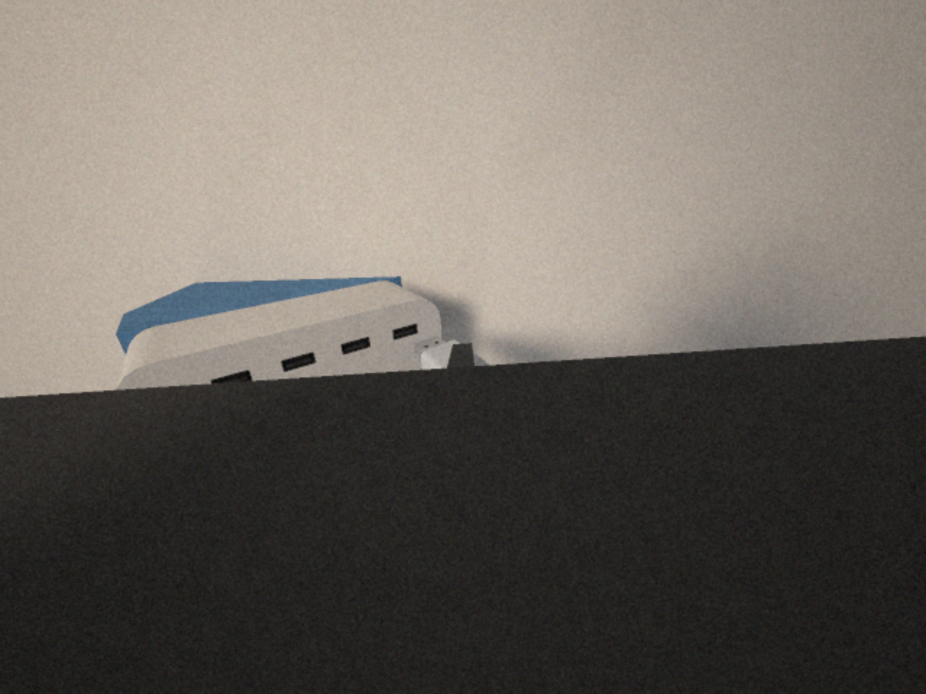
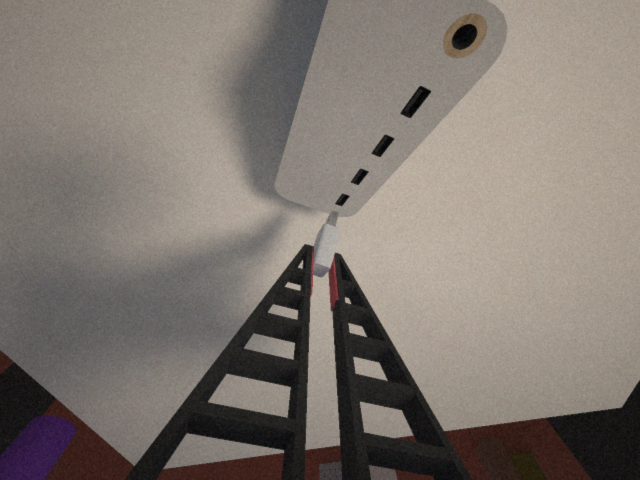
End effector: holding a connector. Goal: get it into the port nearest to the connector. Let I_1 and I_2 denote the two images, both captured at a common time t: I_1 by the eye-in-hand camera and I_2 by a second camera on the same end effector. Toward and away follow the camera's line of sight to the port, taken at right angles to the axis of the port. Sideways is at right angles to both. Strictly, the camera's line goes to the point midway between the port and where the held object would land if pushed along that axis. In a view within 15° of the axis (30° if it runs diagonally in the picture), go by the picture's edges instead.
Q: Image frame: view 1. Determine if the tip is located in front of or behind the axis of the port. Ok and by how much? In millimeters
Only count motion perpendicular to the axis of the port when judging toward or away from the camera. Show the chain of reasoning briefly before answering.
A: View 1: tip at (425, 343), port at (405, 331)
View 2: tip at (332, 216), port at (342, 200)
Let g be the gap along the axis, d the offset away from view 1's camera, and s the offset downward in view 1
s ≈ -0.6 mm
In view 1 it looks 10.3 mm out along the axis: 0.55 g + 0.83 d = 10.3
In view 2 it looks 10.5 mm out along the axis: 0.8 g + 0.27 d - 0.54 s = 10.5
Solving: g = 11.0 mm, d = 5.1 mm
=> 5.1 mm behind

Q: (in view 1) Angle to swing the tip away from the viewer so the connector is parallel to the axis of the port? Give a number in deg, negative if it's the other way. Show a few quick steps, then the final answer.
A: Tip at (425, 343)
10 mm back along its center line: (437, 353)
If it were straight, that would be at (437, 351)
The difference has a component of 0.9 px away from the viewer
At about 1.82 px/mm, that's 0.9 / 1.82 = 0.5 mm
Its rear end leans asin(0.5 / 10) = 3° that way, so its tip points toward the viewer
=> 3

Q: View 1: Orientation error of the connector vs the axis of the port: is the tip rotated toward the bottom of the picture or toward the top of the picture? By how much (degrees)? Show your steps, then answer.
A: Tip at (425, 343)
10 mm back along its center line: (437, 353)
If it were straight, that would be at (437, 351)
The difference has a component of 1.3 px toward the bottom of the picture
At about 2.35 px/mm, that's 1.3 / 2.35 = 0.6 mm
Its rear end leans asin(0.6 / 10) = 3° that way, so its tip points toward the top of the picture
=> 3° up
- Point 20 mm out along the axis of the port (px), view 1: (427, 346)
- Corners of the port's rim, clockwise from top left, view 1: (392, 329), (417, 323), (418, 333), (393, 340)
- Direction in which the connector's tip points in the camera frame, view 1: [-0.56, -0.41, 0.72]
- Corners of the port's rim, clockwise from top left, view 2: (342, 193), (350, 195), (341, 206), (334, 204)
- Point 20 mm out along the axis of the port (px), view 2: (337, 227)
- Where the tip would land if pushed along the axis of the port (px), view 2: (335, 201)
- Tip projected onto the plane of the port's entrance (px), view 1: (413, 335)

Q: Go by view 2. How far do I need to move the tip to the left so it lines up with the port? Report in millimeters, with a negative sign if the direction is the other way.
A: -4.2

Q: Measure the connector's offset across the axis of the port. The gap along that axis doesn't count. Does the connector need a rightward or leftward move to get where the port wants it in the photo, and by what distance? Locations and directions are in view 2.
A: Rightward, 4.2 mm

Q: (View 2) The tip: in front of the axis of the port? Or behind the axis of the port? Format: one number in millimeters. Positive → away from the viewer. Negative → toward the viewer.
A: 2.9
